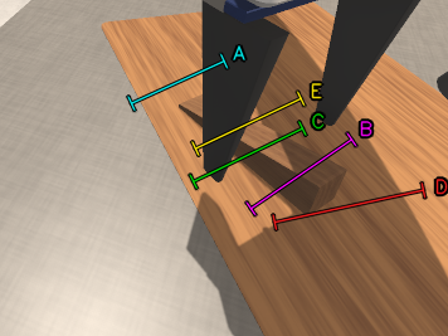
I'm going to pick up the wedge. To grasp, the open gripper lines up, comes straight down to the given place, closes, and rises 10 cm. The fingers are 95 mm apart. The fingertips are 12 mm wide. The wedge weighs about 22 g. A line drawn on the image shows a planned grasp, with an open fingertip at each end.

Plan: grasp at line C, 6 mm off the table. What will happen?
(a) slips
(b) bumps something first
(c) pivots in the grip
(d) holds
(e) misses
d
